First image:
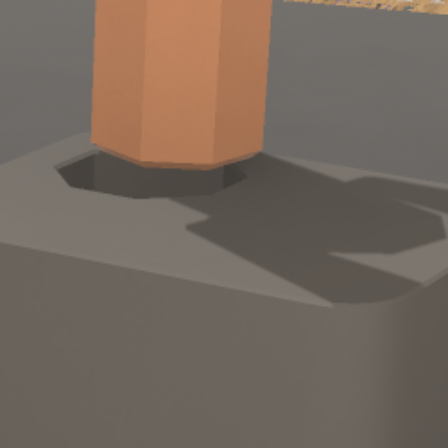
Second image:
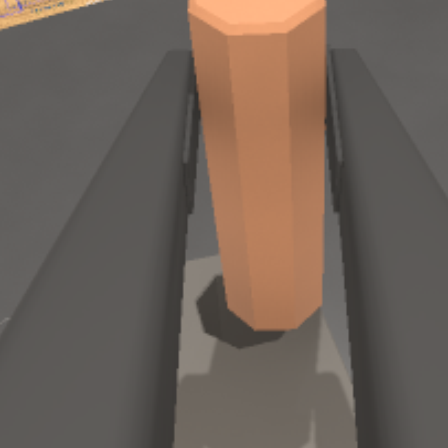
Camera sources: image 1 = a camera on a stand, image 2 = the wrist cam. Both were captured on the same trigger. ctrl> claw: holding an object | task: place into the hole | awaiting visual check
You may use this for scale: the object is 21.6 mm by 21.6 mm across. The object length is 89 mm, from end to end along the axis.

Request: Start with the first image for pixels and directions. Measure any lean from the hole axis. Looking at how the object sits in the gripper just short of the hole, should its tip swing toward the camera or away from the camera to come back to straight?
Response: Its tip should swing 3.9° toward the camera.
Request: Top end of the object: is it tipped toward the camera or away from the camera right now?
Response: toward
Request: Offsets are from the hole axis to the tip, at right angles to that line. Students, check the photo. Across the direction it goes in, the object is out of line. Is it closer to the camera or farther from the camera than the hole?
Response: Farther
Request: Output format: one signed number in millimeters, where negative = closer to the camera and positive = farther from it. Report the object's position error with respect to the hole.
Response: 6
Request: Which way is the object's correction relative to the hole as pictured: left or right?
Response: Left
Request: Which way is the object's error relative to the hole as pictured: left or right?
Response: Right
